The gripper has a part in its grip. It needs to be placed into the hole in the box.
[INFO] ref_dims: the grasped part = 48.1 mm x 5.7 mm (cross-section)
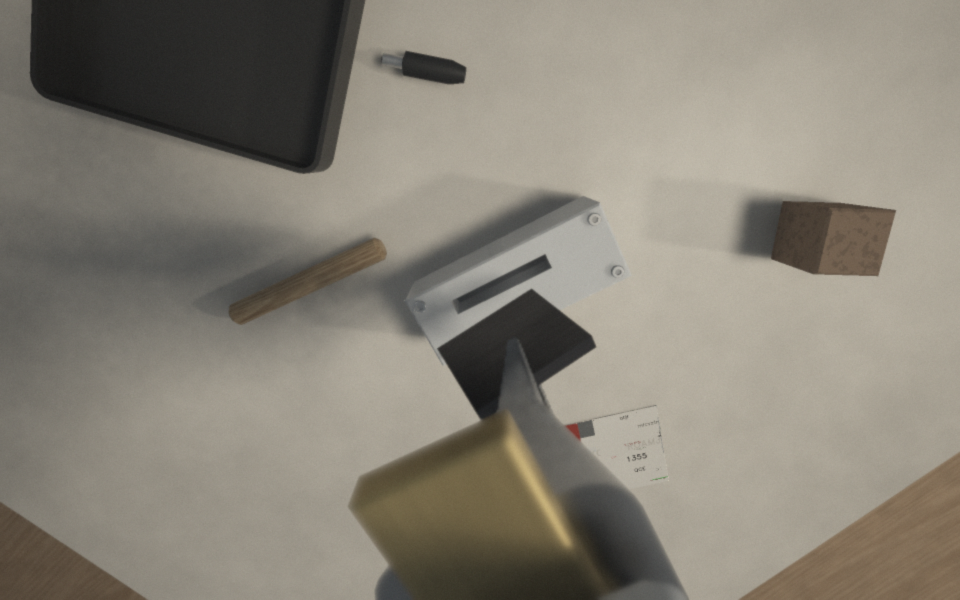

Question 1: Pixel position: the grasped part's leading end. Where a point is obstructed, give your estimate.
(487, 322)
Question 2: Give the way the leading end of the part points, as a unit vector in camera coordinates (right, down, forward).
[-0.35, -0.37, 0.86]
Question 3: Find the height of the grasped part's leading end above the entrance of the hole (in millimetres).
24.3 mm
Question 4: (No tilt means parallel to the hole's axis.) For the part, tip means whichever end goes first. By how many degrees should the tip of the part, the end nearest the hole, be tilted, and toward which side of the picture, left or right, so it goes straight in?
19.8° to the right
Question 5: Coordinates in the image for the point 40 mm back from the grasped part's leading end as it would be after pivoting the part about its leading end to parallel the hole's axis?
(489, 360)
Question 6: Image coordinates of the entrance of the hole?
(500, 284)
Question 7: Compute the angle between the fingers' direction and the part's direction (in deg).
21.5°
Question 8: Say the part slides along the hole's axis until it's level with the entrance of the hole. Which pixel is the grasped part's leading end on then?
(486, 305)
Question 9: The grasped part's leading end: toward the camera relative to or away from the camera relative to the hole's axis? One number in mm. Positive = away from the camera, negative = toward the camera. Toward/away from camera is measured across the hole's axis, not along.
+9.7
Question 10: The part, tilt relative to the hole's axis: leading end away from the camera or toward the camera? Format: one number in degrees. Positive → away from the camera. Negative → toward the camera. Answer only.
-8.5
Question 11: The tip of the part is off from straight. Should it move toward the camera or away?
away
